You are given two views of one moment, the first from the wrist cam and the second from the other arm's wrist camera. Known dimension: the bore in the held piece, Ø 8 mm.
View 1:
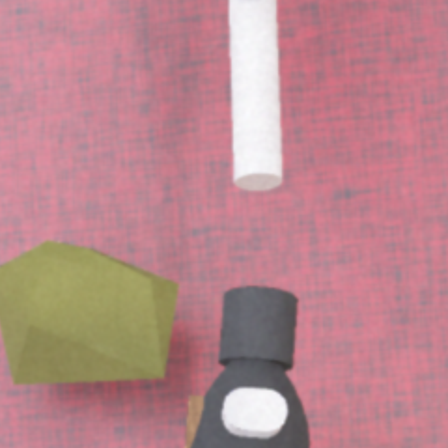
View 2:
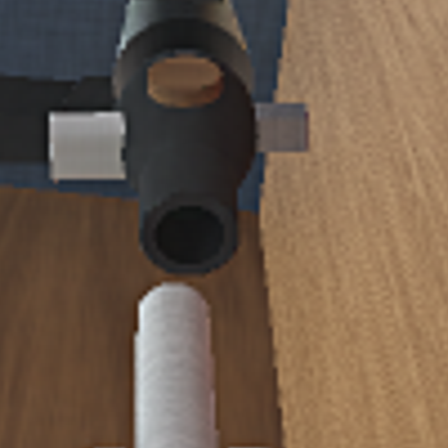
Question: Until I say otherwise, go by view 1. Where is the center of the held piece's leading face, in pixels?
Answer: (261, 296)
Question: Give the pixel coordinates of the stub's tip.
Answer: (258, 181)
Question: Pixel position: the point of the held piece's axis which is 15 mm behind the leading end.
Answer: (253, 390)
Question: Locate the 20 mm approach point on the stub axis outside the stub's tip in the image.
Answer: (262, 306)
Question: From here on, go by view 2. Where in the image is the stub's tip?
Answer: (173, 315)
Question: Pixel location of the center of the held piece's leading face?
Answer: (189, 235)
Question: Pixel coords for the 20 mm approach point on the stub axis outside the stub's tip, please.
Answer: (171, 227)
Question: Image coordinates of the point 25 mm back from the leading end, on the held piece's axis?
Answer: (185, 125)
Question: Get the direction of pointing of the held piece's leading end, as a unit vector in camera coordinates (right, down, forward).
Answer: [0.00, 0.43, -0.90]
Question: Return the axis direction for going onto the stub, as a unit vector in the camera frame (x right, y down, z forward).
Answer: [-0.01, 0.33, -0.95]
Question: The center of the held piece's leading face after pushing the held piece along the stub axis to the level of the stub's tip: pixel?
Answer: (193, 314)
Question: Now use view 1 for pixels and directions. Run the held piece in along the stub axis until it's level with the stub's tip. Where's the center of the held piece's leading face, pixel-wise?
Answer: (257, 186)
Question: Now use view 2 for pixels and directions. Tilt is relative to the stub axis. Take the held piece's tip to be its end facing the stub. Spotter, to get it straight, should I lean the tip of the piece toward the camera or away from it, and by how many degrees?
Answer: Toward the camera, 6°
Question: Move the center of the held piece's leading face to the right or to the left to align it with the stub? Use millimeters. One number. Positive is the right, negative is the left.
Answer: -2
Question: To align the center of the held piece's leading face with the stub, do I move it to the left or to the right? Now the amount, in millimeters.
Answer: 2 mm left
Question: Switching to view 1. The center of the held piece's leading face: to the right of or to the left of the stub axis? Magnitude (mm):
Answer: 0 mm
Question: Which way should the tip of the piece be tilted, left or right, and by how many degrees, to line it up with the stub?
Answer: Left, 6 degrees
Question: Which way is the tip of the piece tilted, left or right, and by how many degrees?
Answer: Right, 6 degrees
